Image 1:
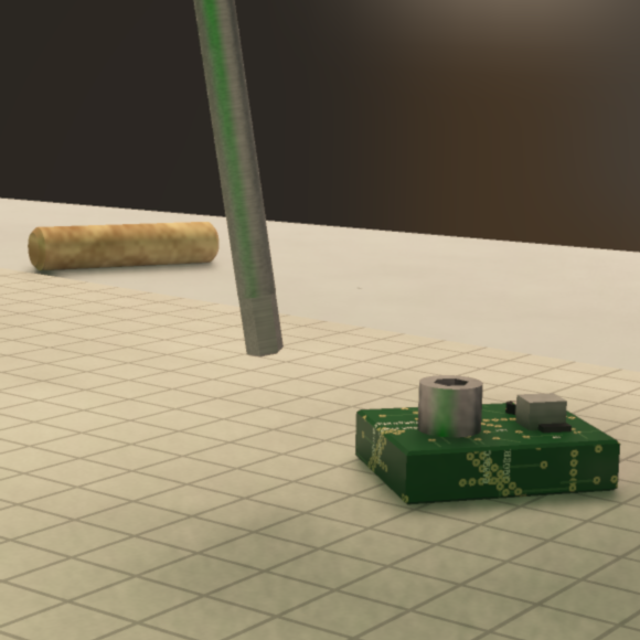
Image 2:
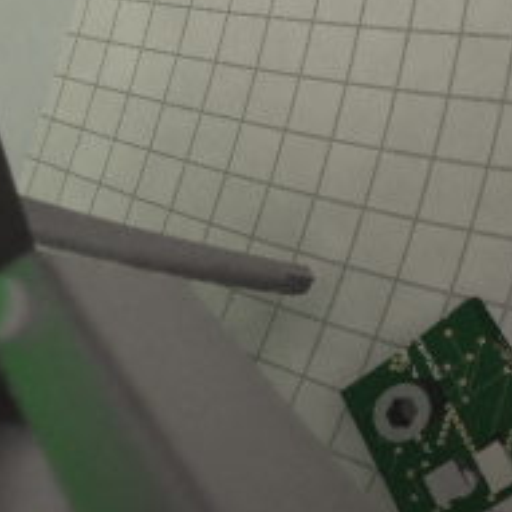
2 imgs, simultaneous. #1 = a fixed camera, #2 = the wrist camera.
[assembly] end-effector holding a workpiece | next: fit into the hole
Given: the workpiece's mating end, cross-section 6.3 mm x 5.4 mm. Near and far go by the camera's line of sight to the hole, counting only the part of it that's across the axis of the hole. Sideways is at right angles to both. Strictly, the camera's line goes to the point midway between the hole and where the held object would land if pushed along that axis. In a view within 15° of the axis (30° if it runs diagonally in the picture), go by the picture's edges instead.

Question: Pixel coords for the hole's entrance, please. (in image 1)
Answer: (451, 382)

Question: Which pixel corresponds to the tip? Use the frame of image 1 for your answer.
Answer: (265, 352)

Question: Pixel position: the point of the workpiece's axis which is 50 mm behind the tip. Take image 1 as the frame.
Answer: (221, 48)

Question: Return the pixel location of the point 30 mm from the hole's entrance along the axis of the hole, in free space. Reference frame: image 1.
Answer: (457, 211)

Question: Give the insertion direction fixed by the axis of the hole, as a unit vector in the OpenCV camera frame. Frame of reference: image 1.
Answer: [-0.05, 0.98, 0.19]

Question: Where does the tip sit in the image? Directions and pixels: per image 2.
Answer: (301, 281)

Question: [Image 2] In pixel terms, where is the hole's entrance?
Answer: (401, 412)

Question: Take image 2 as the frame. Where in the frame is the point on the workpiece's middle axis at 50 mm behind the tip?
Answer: (127, 245)

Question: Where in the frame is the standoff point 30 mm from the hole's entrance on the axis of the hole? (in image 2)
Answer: (327, 445)

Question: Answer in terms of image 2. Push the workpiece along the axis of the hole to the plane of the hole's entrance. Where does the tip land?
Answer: (317, 279)

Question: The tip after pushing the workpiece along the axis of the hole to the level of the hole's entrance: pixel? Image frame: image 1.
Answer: (264, 392)

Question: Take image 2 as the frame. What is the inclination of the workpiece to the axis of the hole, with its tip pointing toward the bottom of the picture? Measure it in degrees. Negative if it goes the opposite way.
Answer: 9

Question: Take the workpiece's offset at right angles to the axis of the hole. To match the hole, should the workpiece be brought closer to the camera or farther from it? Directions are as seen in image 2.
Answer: Closer

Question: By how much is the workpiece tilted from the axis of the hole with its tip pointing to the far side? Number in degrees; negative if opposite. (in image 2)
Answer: -3

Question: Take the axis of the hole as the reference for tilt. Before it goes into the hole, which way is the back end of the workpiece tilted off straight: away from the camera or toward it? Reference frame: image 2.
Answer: The back end is tilted 3° away from the camera.

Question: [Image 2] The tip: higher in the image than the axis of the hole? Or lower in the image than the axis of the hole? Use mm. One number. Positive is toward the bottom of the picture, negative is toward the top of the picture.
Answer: -30

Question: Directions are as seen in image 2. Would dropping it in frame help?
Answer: Yes

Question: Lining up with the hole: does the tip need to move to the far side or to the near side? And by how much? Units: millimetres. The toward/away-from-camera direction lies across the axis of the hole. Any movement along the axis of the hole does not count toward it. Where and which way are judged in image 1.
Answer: far side, 11 mm

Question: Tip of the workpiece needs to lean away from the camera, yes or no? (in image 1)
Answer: No
